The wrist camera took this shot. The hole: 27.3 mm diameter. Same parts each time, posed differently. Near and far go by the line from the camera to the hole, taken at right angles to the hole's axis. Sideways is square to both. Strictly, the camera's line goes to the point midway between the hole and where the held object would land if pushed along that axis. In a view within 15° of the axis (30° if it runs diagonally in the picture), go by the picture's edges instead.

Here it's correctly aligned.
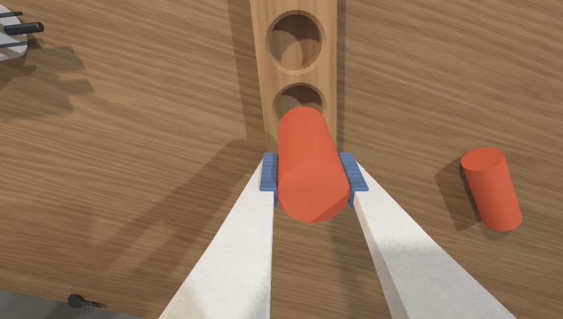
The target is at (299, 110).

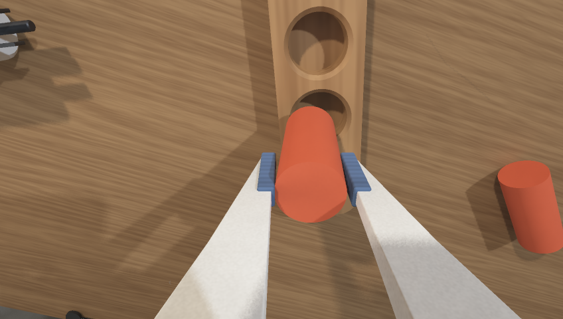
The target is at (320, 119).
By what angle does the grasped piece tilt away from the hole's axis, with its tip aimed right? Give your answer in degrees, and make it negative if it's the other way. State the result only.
4
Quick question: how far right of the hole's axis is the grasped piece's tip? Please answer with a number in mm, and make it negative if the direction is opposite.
-5.9

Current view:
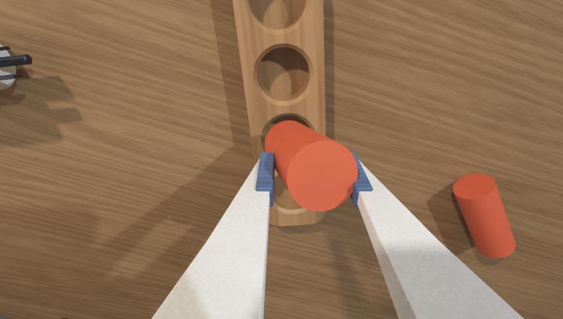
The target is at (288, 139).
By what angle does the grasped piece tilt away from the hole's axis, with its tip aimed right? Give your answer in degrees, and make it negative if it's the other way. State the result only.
-11
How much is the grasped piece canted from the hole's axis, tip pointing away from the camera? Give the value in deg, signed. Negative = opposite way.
12
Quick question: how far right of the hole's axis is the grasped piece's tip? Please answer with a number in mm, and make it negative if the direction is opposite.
-0.2
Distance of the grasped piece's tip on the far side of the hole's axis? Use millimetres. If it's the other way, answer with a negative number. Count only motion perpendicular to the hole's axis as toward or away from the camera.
-7.1

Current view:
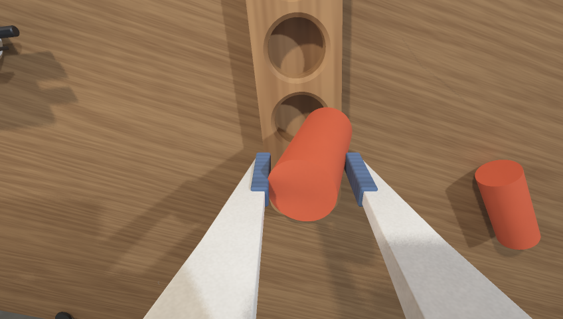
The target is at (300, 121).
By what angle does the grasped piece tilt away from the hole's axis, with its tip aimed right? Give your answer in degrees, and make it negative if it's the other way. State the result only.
16
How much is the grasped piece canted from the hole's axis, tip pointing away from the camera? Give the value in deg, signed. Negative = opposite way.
5
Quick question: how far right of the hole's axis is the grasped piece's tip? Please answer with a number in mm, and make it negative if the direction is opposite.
11.3

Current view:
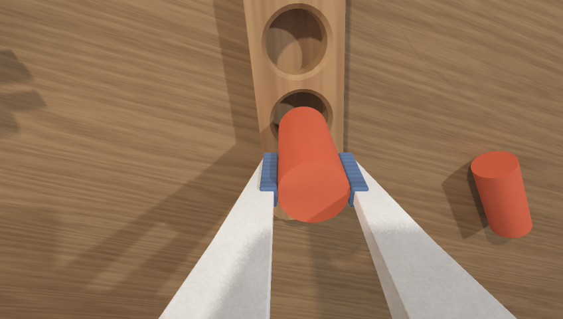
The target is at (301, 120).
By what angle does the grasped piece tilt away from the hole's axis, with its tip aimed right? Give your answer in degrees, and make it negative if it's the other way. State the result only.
5
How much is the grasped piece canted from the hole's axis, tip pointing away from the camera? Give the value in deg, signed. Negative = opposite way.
3
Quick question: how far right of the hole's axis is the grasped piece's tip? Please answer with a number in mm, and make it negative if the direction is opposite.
-1.3
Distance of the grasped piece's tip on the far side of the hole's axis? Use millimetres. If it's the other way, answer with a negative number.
2.5

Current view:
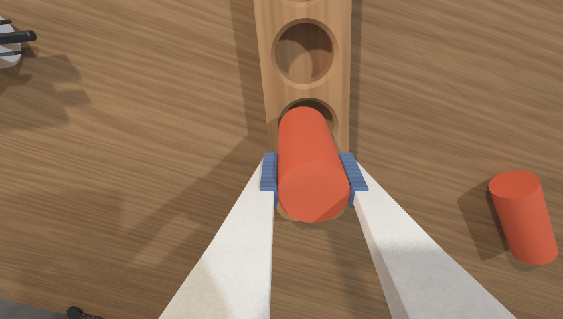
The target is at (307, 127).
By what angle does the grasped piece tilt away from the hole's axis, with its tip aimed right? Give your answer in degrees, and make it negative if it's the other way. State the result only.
-3
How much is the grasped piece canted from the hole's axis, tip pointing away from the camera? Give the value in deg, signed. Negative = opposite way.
0
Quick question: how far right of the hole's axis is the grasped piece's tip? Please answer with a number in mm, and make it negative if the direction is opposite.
-2.5
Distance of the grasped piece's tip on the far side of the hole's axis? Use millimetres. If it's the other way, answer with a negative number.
-3.0

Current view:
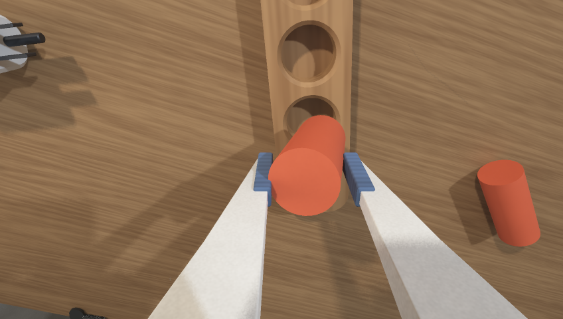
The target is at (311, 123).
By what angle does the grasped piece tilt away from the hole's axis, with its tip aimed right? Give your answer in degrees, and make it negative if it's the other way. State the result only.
10
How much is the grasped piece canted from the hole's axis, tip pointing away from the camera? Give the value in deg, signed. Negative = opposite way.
12
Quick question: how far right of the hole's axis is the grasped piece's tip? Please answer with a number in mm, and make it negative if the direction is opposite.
2.6
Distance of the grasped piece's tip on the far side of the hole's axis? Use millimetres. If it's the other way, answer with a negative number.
0.9

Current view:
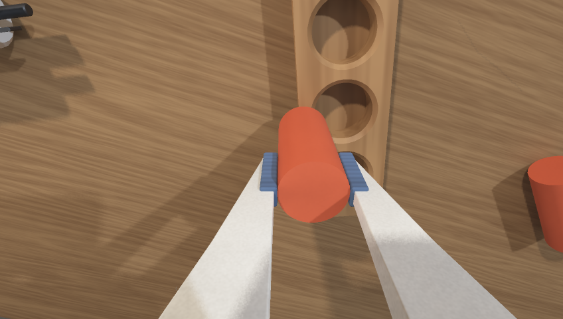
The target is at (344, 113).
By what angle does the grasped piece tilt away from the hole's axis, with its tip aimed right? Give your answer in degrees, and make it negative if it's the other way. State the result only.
0
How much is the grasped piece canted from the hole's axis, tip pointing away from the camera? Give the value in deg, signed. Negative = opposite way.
0
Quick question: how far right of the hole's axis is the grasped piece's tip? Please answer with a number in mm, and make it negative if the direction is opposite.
-20.7
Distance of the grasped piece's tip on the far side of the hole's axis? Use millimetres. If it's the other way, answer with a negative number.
0.7
